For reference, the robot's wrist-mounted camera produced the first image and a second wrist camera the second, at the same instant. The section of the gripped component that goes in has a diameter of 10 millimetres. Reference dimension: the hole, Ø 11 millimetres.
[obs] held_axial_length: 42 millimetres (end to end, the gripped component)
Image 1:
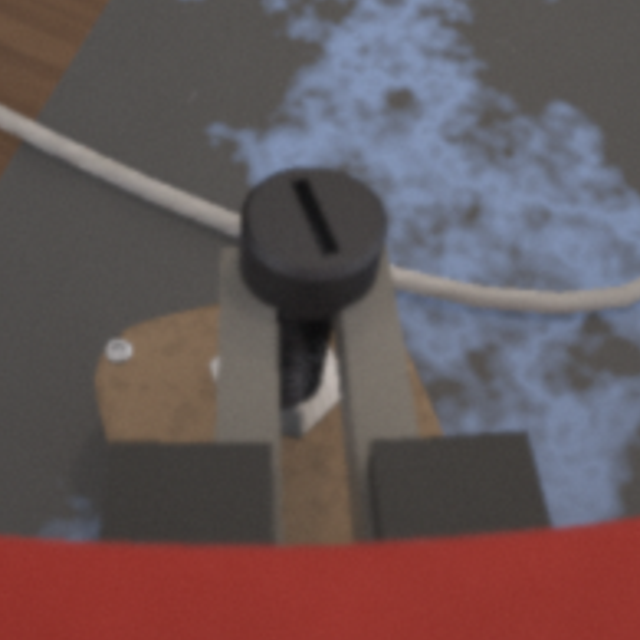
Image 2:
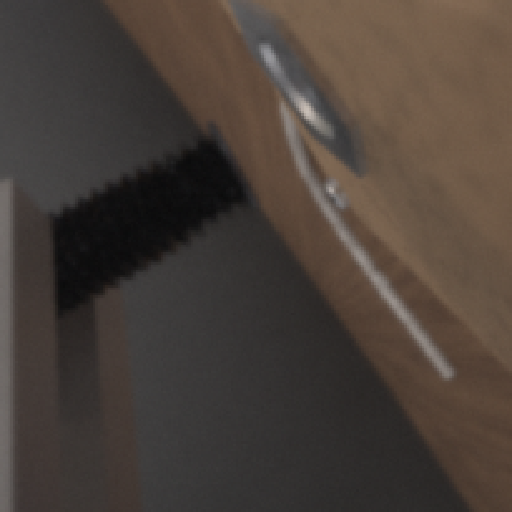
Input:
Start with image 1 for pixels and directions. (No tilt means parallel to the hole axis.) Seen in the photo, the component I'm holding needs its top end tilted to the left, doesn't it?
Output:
Yes

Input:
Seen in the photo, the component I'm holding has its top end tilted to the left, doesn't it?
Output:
No

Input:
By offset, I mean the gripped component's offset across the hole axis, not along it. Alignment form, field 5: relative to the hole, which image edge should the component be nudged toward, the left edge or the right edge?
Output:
Left edge

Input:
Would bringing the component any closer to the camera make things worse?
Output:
Yes

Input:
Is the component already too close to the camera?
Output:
Yes

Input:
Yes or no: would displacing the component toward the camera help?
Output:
No

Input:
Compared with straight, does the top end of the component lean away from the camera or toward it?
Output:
away

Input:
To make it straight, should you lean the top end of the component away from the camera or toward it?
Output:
toward
